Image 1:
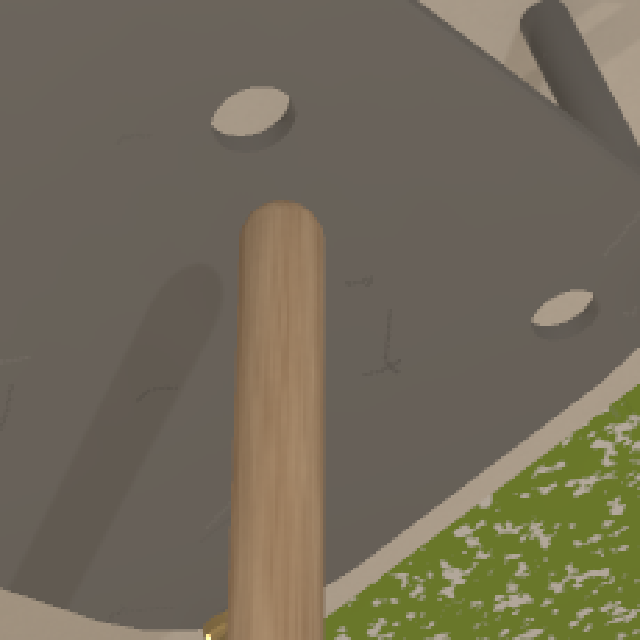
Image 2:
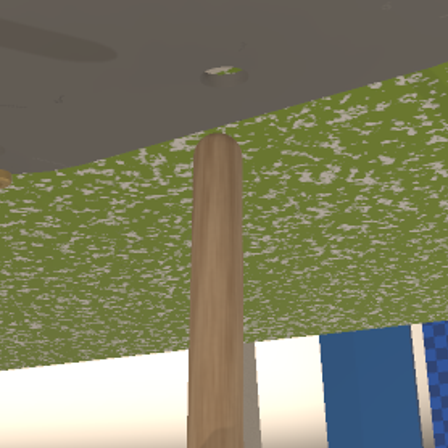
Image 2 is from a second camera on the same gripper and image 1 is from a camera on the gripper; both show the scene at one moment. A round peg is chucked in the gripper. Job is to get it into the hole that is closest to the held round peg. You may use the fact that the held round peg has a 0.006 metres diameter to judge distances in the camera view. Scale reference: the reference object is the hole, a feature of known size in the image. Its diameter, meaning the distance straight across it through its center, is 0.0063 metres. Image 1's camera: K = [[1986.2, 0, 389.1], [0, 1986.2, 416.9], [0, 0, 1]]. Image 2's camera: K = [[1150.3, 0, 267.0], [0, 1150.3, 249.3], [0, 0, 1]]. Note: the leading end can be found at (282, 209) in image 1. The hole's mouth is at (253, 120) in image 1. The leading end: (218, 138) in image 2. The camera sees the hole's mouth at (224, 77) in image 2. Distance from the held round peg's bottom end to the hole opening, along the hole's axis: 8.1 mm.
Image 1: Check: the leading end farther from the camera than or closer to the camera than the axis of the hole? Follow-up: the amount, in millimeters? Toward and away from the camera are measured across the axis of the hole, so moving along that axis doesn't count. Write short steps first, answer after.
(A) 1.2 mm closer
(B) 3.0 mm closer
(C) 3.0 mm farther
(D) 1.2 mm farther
Image 1: leading end at (282, 209), hole at (253, 120)
Image 2: leading end at (218, 138), hole at (224, 77)
Let g be the gap along the axis, d the offset away from image 1's camera, and s the offset to the right in image 1
s ≈ -0.2 mm
In image 1 it looks 6.6 mm out along the axis: 0.7 g + 0.71 d = 6.6
In image 2 it looks -1.2 mm across the axis (right is positive): -1.0 d = -1.2
Solving: g = 8.2 mm, d = 1.2 mm
=> D
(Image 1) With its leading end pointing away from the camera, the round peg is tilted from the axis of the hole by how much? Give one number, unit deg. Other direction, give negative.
-3
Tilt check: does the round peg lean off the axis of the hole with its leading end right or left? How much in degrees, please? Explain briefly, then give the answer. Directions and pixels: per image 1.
Leading end at (282, 209)
30 mm back along its center line: (276, 589)
If it were straight, that would be at (403, 546)
The difference has a component of 135.3 px left
At about 16.05 px/mm, that's 135.3 / 16.05 = 8.4 mm
Its tail end leans asin(8.4 / 30) = 16° that way, so its leading end points right
=> Right, 16°
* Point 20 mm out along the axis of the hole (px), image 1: (326, 320)
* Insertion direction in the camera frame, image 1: [-0.28, -0.76, 0.59]
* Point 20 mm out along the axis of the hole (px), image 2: (233, 229)
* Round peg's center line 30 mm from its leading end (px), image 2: (216, 356)
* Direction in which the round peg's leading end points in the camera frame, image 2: [-0.01, -0.85, 0.53]
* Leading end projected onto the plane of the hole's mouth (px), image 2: (214, 77)
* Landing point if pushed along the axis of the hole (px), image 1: (254, 132)
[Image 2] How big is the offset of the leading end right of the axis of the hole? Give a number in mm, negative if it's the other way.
-1.2
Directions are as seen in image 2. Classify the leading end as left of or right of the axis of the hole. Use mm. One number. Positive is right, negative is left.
-1.2
